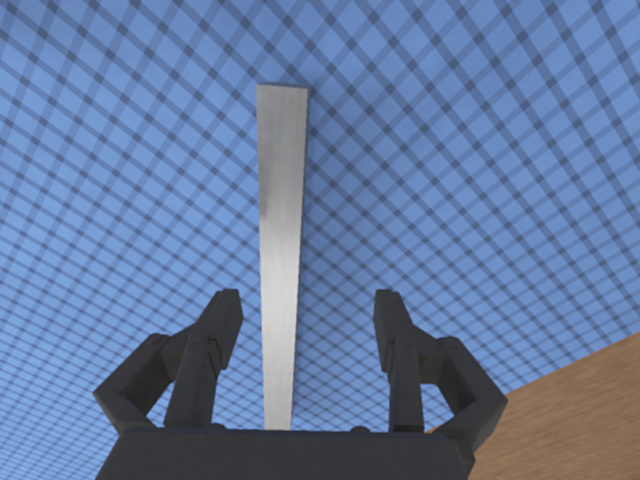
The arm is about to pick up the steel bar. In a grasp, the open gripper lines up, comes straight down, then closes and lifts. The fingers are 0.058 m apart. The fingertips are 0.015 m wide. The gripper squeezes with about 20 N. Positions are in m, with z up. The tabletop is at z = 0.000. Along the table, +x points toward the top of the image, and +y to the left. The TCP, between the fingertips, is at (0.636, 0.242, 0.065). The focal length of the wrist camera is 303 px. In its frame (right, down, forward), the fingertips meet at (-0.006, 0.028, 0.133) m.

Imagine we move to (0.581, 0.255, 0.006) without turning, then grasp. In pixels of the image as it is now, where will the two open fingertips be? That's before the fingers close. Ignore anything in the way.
(255, 305) and (338, 305)

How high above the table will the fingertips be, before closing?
0.006 m

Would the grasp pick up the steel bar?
Yes.

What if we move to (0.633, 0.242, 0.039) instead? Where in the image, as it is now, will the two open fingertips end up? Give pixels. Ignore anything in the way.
(255, 272) and (367, 272)

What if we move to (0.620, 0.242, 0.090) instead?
(230, 377) and (378, 380)

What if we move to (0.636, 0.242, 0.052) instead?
(248, 285) and (370, 285)
